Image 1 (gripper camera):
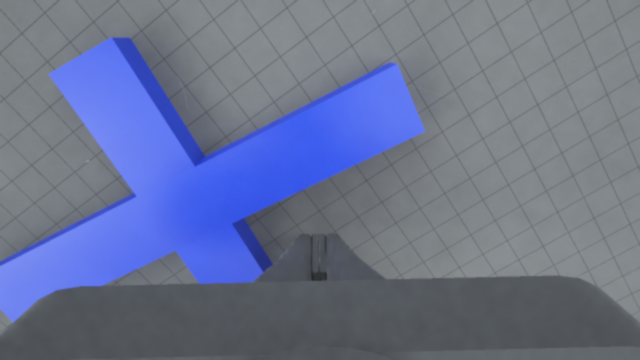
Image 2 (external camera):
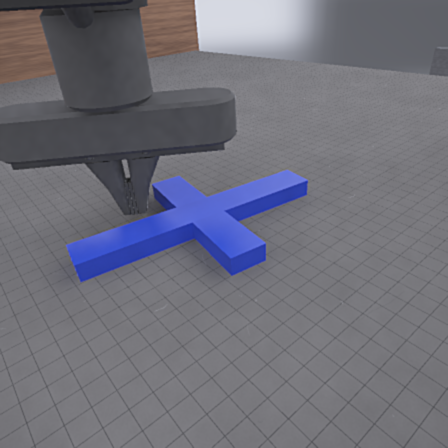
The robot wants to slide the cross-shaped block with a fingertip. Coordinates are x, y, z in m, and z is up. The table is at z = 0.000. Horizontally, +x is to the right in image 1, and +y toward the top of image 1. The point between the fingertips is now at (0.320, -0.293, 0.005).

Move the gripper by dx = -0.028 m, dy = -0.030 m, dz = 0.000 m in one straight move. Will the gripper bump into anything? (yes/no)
yes
